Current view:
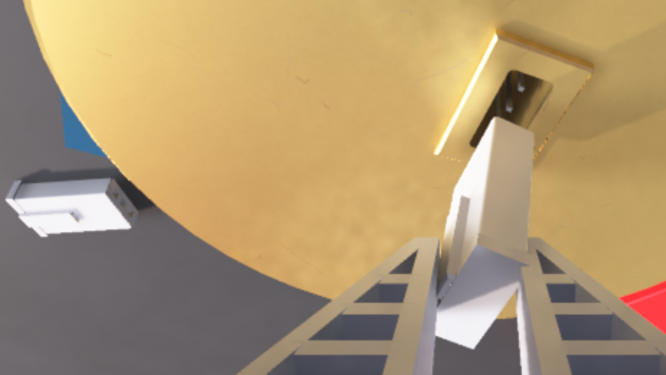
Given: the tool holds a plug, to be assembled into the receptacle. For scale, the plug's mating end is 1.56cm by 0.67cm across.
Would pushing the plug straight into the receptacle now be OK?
Not yet. Swing the plug's rear end 4.8° to the right and 10.8° away from the viewer, pivoting on its tip. Move the plug 2.7 mm to the right and 5.3 mm toward the viewer. Then slide it straight in.
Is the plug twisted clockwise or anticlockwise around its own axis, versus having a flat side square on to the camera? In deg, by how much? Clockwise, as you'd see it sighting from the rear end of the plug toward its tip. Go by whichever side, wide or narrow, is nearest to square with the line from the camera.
clockwise, 18.9°
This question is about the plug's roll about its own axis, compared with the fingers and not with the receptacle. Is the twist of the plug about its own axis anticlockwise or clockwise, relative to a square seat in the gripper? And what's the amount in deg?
clockwise, 24.3°
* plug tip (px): (493, 162)
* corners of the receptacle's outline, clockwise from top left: (510, 68), (555, 84), (508, 158), (467, 145)
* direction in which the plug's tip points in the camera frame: [0.09, -0.70, 0.71]
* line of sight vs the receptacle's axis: 41.7°
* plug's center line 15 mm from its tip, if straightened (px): (494, 239)
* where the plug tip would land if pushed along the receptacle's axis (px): (492, 142)
